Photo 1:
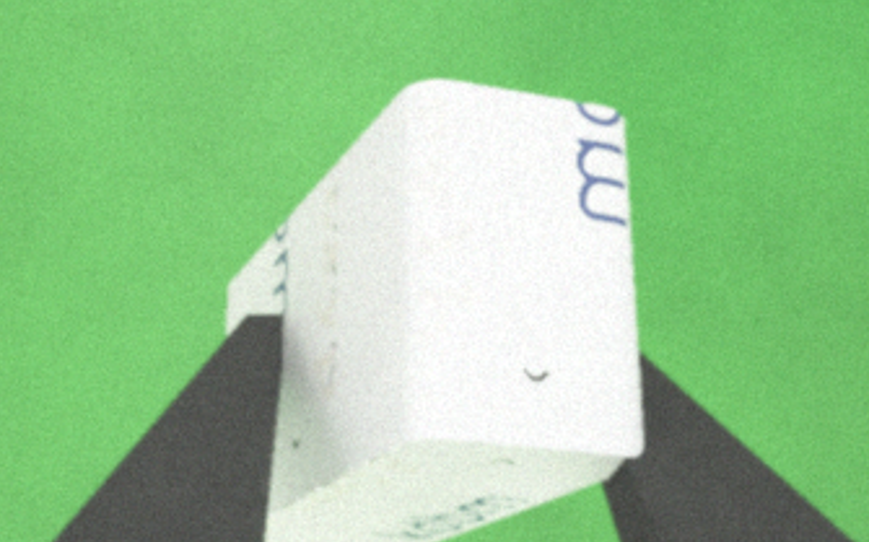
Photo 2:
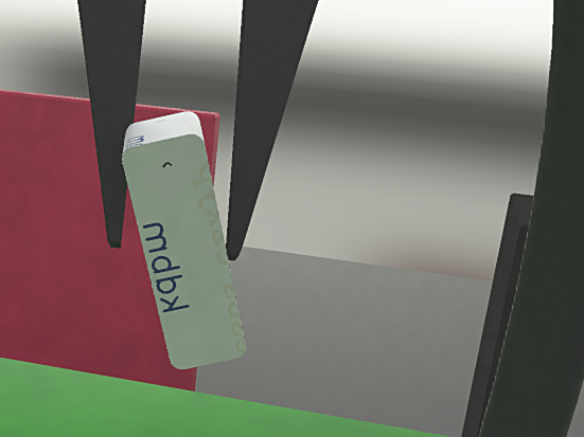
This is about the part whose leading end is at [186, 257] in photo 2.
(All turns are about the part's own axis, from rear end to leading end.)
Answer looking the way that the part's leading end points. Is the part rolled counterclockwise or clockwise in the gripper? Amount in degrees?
19° clockwise
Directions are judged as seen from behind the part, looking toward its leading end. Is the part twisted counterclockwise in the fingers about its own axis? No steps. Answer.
No
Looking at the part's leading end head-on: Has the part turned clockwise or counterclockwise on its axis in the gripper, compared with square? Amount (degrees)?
19° counterclockwise
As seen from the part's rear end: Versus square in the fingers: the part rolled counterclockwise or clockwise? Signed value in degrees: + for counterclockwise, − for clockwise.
-19
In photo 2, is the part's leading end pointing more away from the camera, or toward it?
Toward
